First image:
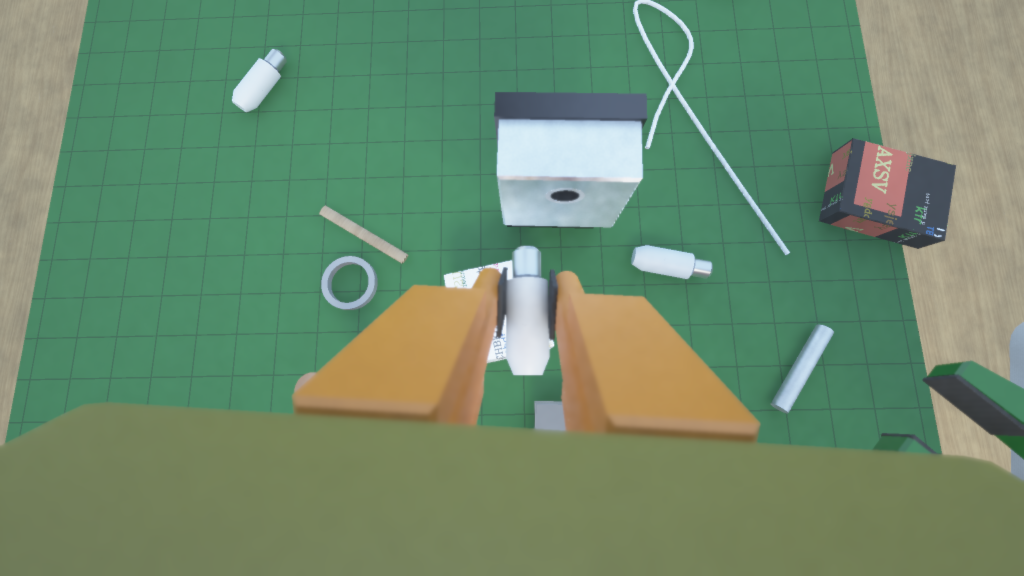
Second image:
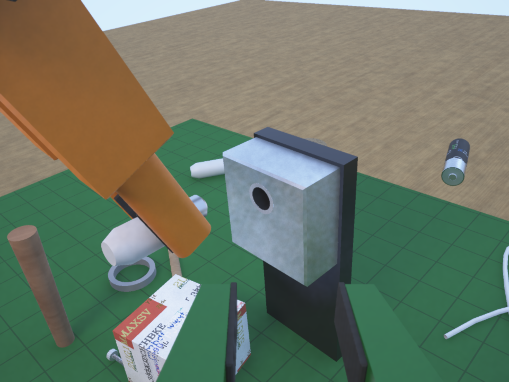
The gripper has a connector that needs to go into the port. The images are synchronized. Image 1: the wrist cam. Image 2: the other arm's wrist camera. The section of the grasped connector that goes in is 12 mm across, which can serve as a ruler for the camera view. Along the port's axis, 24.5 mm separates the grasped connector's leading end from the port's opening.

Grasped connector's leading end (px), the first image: (526, 249)
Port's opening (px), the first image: (564, 195)
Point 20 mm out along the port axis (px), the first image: (564, 240)
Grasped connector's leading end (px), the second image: (202, 204)
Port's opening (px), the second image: (261, 198)
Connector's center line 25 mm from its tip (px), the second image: (160, 226)
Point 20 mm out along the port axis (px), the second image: (230, 215)
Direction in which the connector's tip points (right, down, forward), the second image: [0.70, -0.39, 0.60]
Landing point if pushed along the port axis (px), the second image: (239, 185)
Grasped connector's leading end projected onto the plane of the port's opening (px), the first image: (527, 193)
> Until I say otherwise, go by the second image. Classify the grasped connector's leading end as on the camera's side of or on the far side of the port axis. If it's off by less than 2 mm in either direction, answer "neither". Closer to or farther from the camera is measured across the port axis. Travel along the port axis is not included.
Far side
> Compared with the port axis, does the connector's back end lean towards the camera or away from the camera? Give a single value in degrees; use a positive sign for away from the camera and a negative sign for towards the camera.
-2
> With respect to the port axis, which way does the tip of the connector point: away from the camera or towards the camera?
Away
